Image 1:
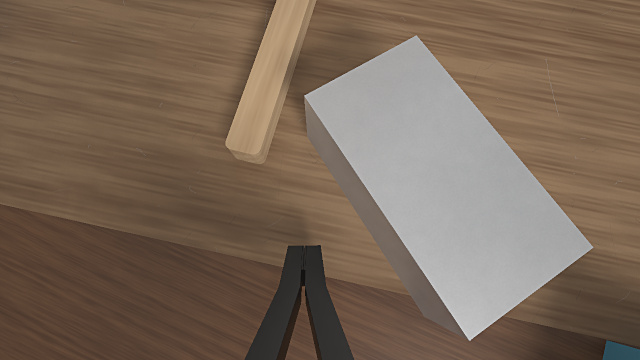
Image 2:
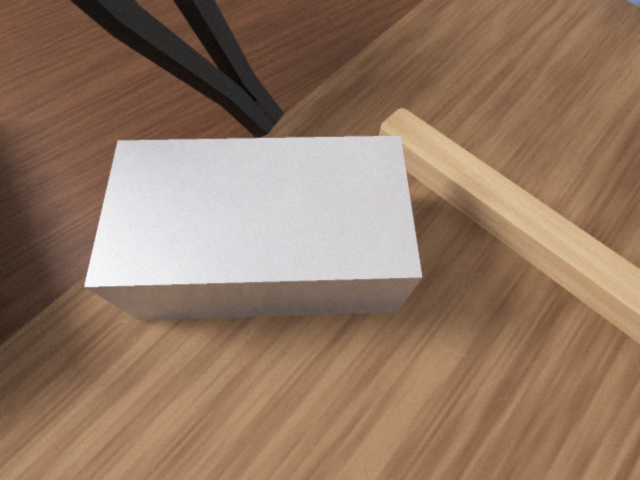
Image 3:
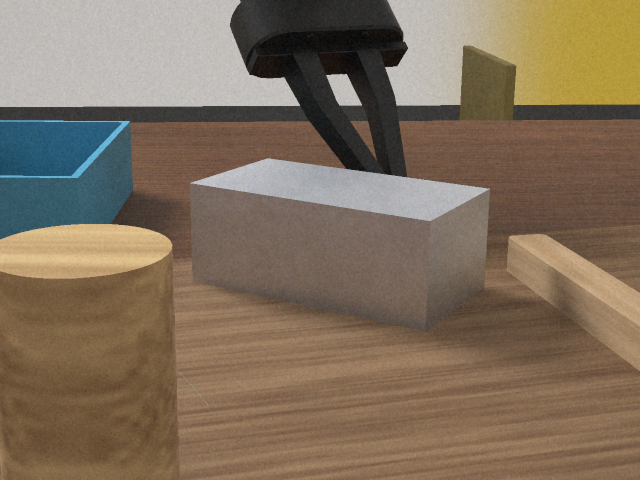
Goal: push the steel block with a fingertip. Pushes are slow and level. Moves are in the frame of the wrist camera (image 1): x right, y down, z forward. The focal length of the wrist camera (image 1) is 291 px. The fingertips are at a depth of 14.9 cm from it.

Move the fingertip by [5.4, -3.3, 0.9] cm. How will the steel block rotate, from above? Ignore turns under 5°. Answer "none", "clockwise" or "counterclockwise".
none
